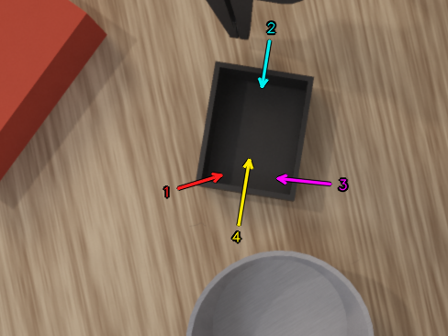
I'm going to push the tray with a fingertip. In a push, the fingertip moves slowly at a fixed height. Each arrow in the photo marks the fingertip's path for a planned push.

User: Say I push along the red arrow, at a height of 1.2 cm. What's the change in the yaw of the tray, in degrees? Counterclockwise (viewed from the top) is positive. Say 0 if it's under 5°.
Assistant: 18

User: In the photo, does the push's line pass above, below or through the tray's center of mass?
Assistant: Below it
